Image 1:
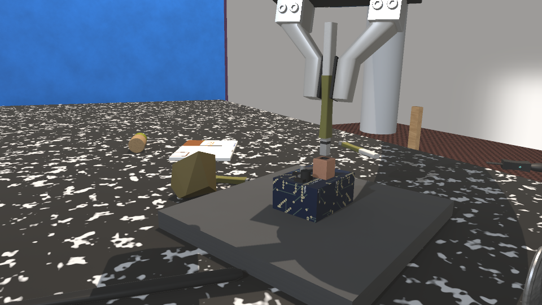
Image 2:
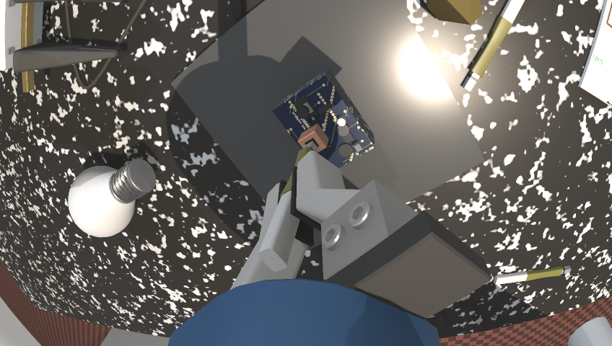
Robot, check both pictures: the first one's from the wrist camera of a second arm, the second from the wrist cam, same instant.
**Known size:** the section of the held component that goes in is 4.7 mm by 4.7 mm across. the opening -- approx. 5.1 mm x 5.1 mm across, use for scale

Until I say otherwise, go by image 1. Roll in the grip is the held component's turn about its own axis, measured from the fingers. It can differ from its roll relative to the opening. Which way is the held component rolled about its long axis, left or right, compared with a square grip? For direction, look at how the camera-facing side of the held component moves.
left
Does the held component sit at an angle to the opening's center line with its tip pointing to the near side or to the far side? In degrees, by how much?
0 deg
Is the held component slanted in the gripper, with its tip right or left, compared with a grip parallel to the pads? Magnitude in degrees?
right, 1 deg
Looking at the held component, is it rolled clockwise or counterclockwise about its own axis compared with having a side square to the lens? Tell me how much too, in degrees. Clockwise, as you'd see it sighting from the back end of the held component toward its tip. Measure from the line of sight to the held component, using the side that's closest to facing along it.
Hard to tell from this view: probably between 75 deg clockwise and 12 deg clockwise. A closer look or another angle would help.
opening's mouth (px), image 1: [324, 158]
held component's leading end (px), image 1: [324, 154]
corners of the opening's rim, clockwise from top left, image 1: [318, 158], [323, 156], [329, 158], [325, 159]
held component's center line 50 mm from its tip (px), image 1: [328, 75]
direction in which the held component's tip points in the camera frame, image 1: [-0.02, 0.97, 0.22]
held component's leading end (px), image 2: [311, 146]
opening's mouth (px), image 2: [311, 144]
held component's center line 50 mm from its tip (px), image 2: [292, 201]
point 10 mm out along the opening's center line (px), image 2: [309, 152]
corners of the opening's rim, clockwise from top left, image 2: [304, 143], [313, 138], [319, 146], [310, 151]
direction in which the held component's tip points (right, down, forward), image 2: [0.15, -0.45, 0.88]
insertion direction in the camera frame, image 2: [0.15, -0.45, 0.88]
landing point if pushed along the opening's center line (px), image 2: [312, 145]
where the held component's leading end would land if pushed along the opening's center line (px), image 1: [324, 158]
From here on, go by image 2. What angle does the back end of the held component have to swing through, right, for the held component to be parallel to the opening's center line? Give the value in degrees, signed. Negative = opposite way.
0
